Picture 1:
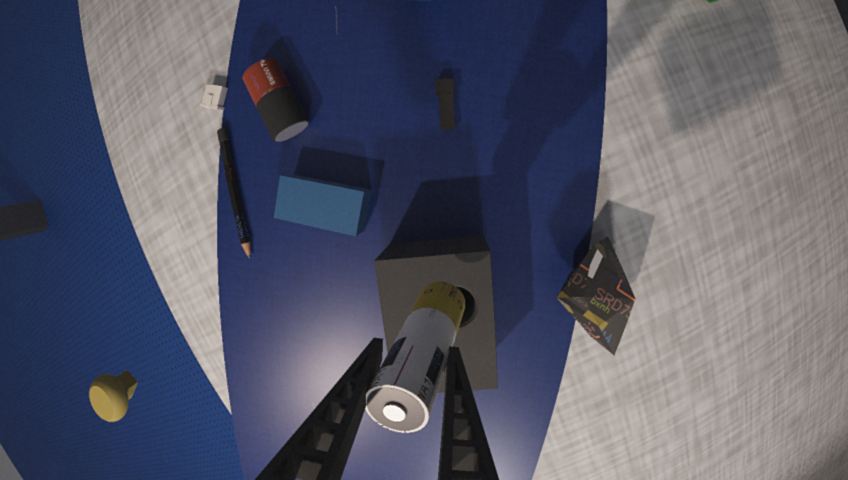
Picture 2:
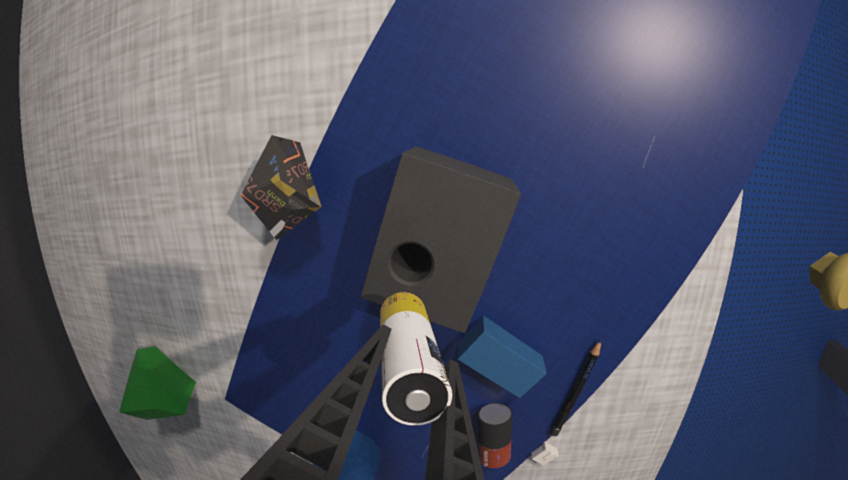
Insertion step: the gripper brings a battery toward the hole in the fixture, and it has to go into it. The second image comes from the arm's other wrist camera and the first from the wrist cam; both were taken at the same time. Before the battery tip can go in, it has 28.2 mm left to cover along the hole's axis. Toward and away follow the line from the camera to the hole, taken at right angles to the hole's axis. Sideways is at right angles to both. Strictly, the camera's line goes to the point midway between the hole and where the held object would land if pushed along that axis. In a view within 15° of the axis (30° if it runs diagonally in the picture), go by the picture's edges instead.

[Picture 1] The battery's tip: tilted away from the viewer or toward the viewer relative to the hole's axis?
Toward
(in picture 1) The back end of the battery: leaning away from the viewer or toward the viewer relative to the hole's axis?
Away
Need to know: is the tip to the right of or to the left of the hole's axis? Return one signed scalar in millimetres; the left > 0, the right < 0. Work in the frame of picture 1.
6.4
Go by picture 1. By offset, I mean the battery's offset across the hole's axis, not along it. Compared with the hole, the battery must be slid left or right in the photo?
Right
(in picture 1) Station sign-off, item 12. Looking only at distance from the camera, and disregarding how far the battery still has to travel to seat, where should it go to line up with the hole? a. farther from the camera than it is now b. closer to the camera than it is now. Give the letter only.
a
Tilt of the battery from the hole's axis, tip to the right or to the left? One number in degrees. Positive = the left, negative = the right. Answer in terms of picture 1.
-9
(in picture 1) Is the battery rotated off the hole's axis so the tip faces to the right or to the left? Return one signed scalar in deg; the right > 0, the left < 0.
9
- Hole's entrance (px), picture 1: (455, 306)
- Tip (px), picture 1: (442, 301)
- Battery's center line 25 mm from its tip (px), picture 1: (429, 332)
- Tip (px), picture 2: (402, 313)
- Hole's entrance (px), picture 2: (410, 264)
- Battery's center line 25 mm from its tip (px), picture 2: (406, 336)
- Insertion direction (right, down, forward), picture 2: [0.12, -0.30, 0.95]
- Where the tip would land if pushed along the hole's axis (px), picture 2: (412, 288)
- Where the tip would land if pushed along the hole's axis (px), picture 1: (444, 284)
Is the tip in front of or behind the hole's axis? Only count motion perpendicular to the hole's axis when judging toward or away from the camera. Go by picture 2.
Behind
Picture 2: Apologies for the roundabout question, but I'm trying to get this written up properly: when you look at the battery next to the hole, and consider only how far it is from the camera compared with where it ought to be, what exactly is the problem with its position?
It's too far from the camera
